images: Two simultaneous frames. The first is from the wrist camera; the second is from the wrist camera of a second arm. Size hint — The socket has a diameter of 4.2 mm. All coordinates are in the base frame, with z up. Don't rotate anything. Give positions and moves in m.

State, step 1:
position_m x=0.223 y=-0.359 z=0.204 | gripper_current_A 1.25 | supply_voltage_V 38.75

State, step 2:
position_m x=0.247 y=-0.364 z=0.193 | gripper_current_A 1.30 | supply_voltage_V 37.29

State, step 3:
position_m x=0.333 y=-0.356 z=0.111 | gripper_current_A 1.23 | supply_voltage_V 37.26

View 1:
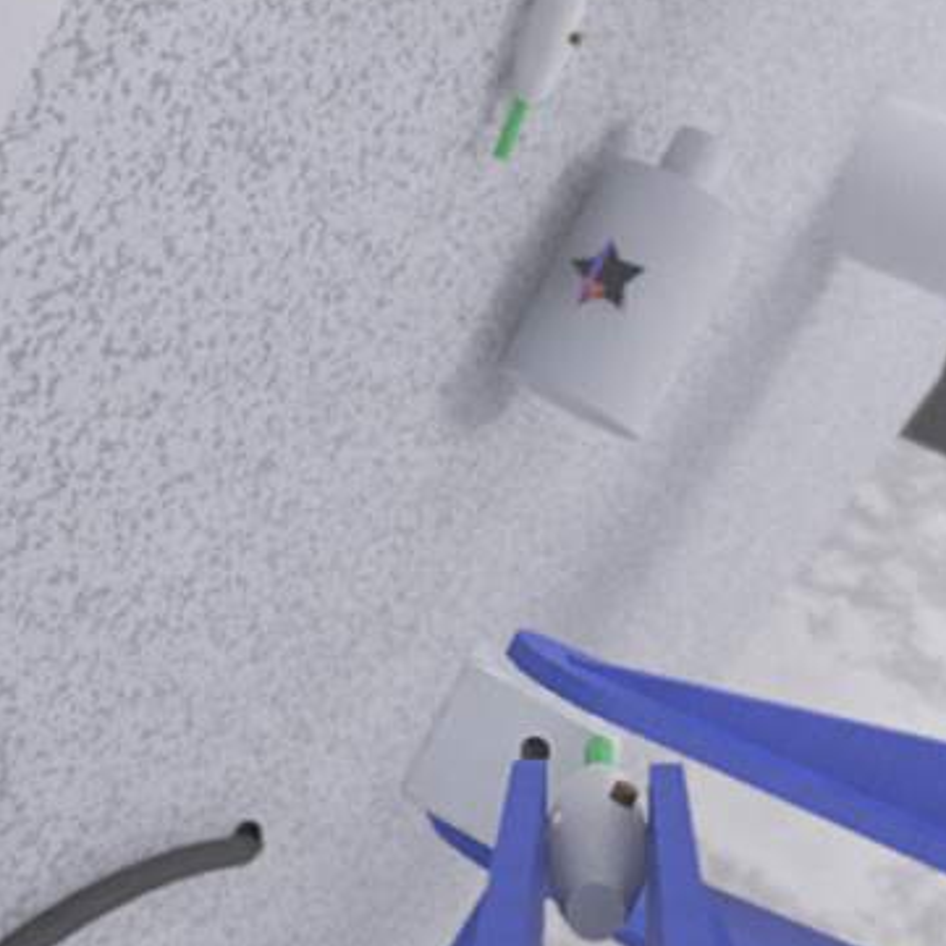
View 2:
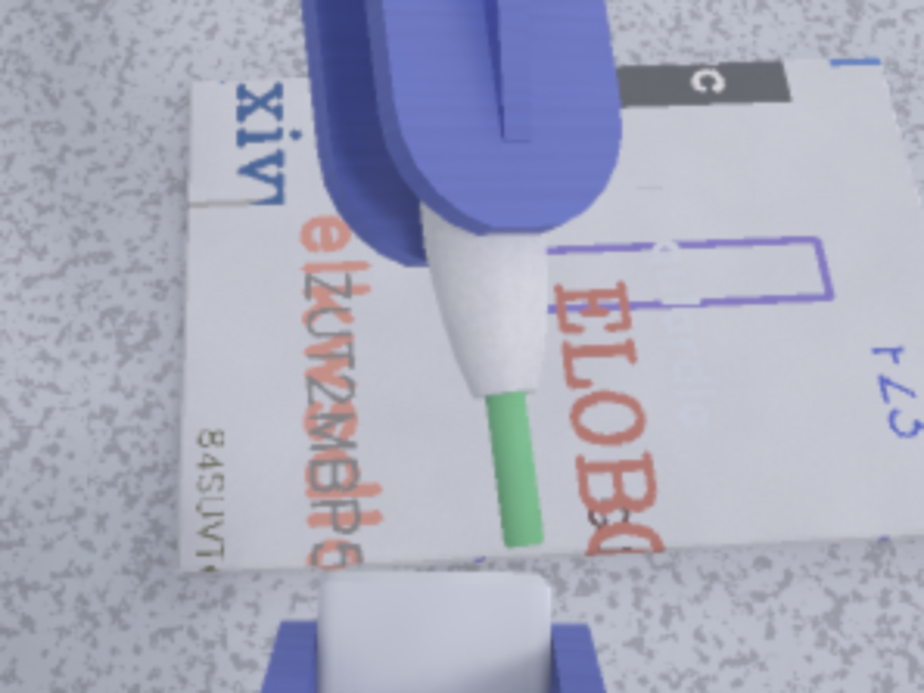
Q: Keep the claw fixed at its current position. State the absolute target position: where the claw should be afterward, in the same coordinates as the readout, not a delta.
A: x=0.333 y=-0.356 z=0.111

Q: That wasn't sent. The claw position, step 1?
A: x=0.223 y=-0.359 z=0.204

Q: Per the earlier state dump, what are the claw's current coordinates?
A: x=0.333 y=-0.356 z=0.111
